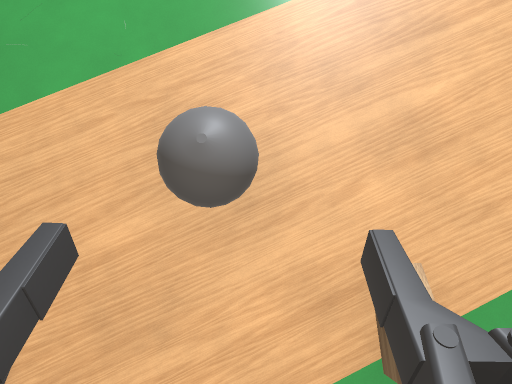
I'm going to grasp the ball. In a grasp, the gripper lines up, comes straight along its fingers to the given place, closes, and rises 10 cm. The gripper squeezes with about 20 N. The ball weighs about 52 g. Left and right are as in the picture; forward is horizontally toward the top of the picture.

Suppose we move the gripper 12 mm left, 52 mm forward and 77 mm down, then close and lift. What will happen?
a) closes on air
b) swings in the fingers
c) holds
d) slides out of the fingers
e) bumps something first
c
